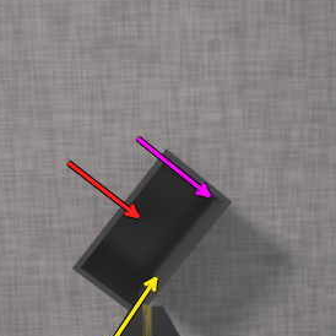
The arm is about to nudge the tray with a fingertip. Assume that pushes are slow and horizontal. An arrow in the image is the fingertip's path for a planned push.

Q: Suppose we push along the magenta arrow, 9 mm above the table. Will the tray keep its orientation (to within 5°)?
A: No
